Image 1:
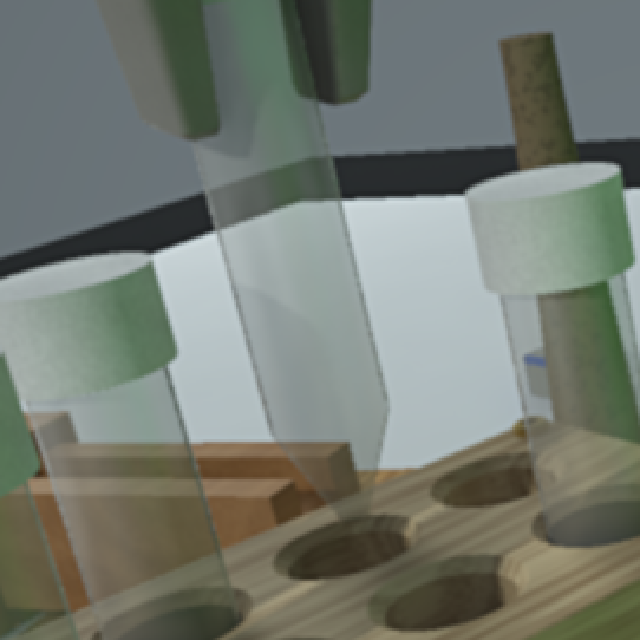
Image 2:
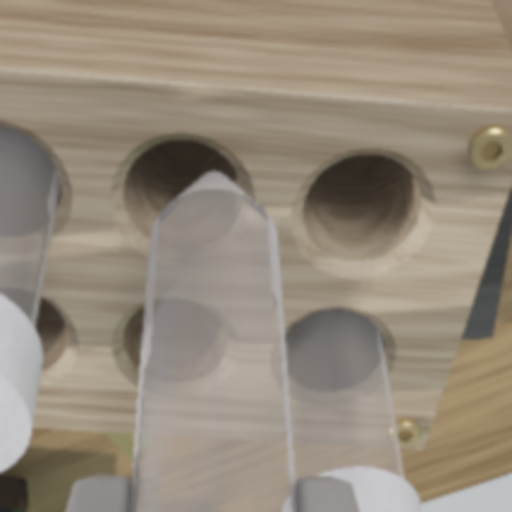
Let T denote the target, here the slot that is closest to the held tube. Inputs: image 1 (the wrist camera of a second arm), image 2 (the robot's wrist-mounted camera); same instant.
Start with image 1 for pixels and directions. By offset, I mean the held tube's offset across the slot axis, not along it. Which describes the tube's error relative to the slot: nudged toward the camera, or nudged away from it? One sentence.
It's nudged away from the camera.
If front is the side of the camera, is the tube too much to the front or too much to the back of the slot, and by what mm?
Too much to the back, 6.3 mm.
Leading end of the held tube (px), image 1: (354, 515)
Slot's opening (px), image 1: (347, 546)
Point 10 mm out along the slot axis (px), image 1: (332, 487)
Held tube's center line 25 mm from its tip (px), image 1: (317, 367)
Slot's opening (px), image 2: (182, 203)
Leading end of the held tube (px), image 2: (214, 185)
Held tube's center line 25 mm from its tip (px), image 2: (213, 283)
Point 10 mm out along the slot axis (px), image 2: (181, 239)
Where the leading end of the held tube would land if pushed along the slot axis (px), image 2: (214, 177)
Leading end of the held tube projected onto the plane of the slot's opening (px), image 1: (358, 528)
